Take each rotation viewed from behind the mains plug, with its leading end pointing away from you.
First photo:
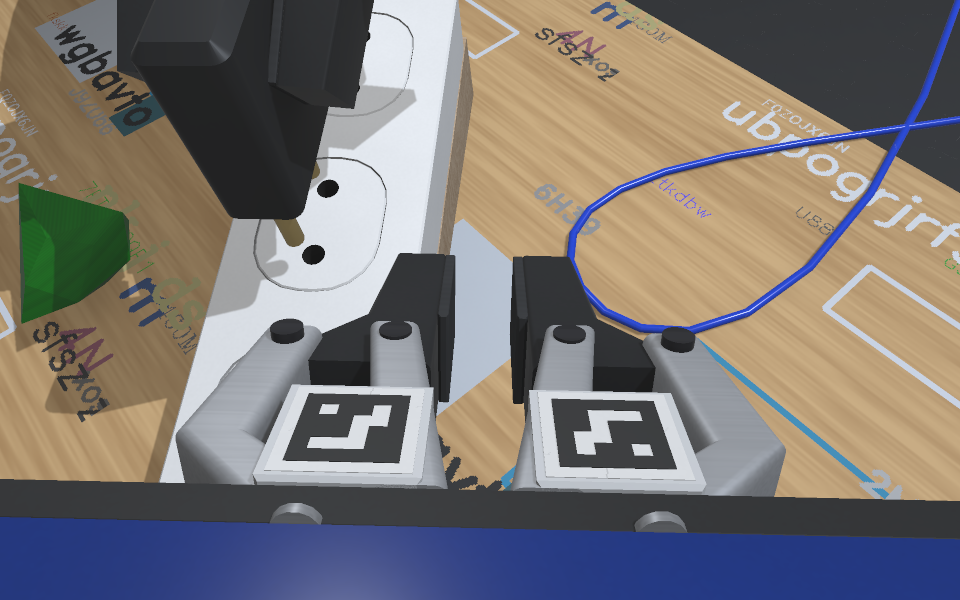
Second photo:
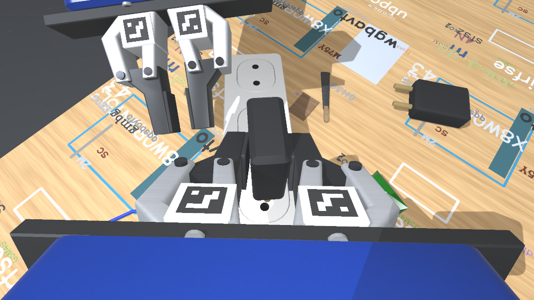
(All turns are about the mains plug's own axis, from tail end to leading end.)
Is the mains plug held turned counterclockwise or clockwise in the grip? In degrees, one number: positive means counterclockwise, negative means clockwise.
6
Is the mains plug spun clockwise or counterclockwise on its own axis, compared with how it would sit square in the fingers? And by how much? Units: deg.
6 deg counterclockwise
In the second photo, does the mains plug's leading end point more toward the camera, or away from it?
Away
